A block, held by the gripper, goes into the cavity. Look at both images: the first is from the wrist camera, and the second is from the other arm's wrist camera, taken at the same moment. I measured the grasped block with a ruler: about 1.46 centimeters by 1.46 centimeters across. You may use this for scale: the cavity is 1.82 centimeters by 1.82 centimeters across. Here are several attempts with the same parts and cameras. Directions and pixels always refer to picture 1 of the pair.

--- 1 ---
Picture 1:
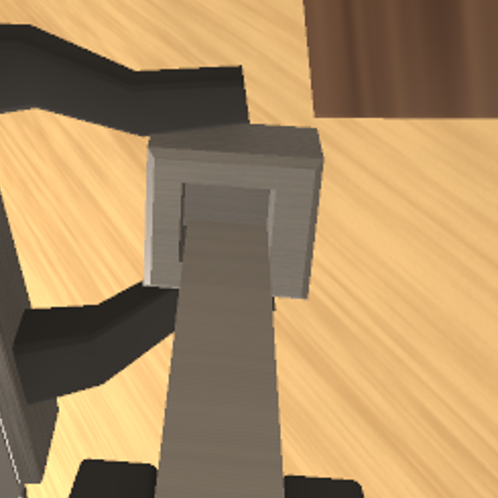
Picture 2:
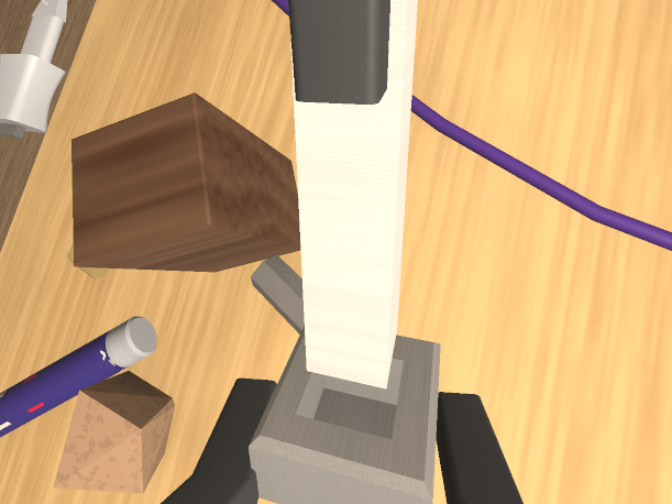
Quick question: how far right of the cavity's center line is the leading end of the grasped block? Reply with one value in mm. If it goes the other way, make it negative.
0

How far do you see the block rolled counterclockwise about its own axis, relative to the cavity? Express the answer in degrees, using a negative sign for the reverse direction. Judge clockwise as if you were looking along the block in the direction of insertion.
0
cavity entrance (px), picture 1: (225,226)

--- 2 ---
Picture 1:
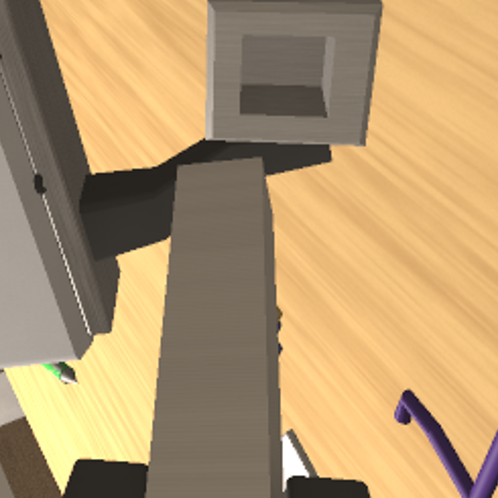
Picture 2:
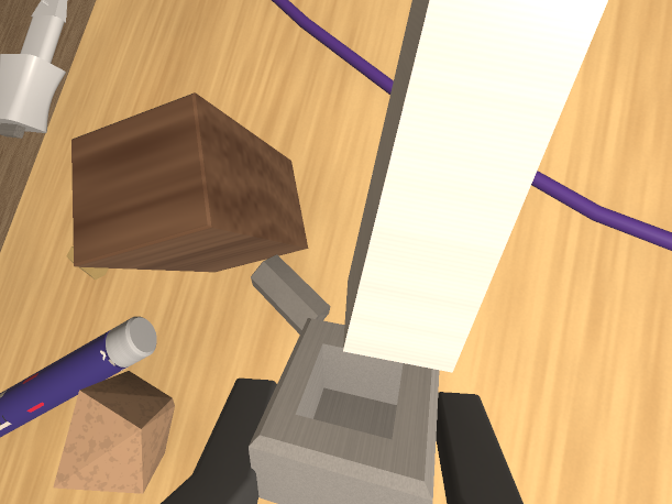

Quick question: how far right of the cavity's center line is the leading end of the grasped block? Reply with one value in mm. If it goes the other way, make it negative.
-12

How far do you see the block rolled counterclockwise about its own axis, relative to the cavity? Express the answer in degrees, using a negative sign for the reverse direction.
11
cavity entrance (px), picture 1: (286,77)

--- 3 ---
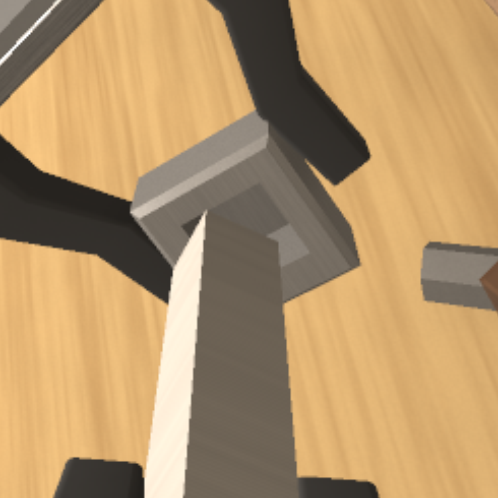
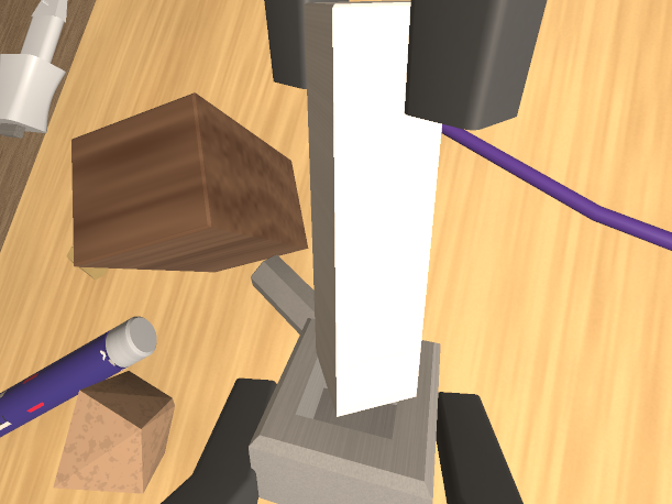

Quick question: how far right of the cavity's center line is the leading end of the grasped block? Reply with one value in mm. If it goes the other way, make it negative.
-4

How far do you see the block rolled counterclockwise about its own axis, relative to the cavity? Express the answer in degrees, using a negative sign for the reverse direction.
31
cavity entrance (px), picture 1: (245,239)

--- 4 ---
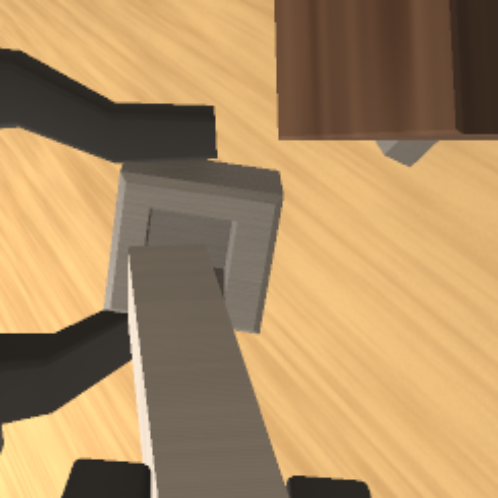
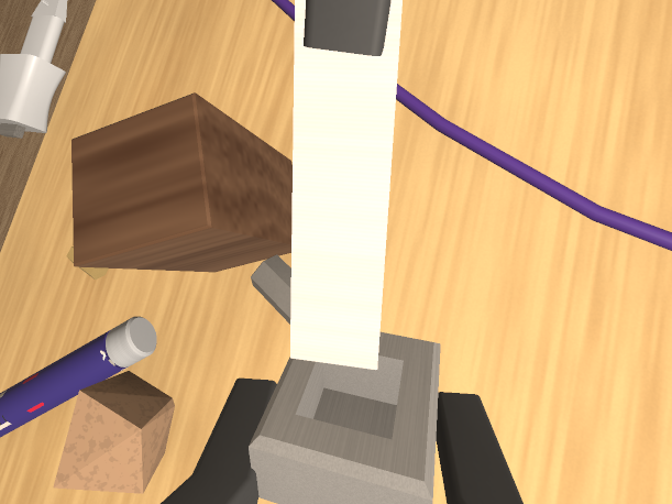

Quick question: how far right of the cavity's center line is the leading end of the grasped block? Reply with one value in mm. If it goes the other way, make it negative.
-4

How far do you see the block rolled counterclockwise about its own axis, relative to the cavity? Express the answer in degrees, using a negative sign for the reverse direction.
7
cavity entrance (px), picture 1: (187,254)

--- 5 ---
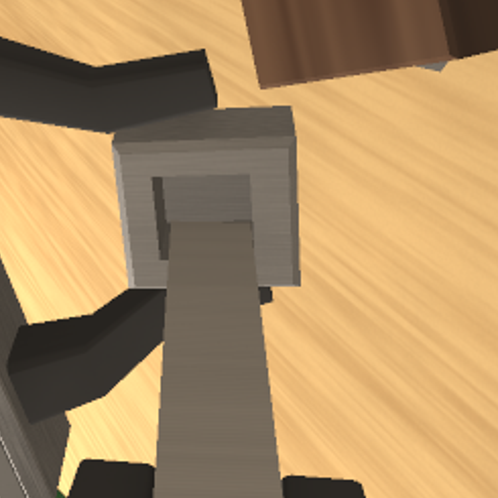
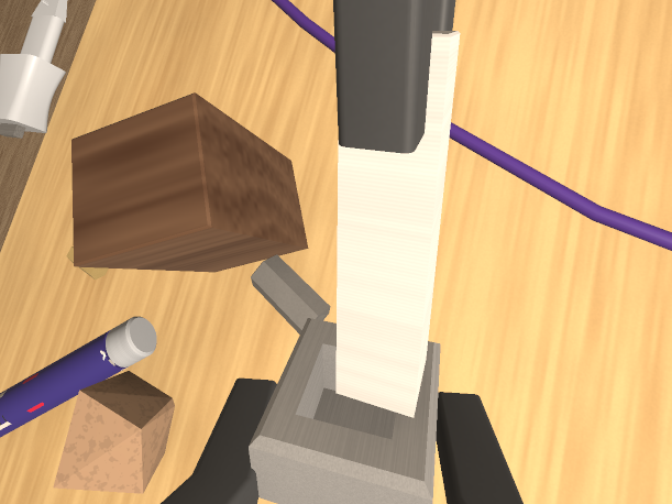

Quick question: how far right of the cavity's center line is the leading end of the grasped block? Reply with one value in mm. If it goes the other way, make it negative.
2

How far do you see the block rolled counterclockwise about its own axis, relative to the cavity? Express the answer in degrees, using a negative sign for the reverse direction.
-5
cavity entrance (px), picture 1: (203,218)
